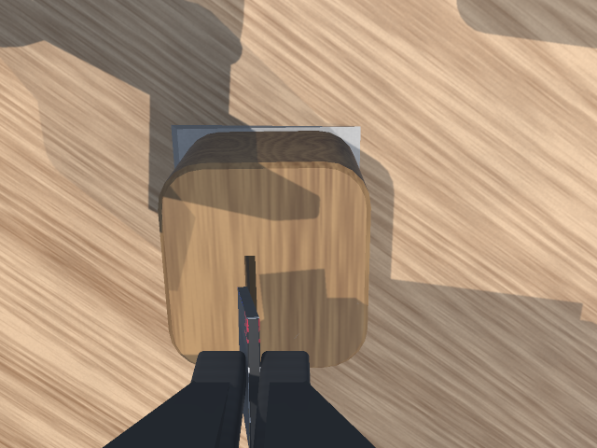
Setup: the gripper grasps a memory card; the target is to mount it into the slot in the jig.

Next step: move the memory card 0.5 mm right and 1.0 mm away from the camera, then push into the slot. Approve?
No. That move goes the wrong way. Tilt the memory card's back end 5.5° left and 16.3° away from the camera, pivoting on its leading end. Move the memory card 0.5 mm right and 1.0 mm toward the camera. Then slide it straight in.
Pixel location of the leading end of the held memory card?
[243, 341]
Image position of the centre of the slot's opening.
[251, 302]
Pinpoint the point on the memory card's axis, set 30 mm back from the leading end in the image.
[254, 385]
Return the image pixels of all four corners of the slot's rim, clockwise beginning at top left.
[244, 255], [255, 255], [258, 346], [248, 347]
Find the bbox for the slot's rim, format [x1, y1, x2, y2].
[244, 255, 258, 347]
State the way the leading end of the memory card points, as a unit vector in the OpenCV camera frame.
[-0.14, -0.08, 0.99]
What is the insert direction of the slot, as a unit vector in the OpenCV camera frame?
[0.00, -0.34, 0.94]
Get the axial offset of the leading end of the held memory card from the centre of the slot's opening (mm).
17.0 mm
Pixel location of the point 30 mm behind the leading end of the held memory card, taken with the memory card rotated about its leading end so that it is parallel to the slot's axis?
[230, 428]
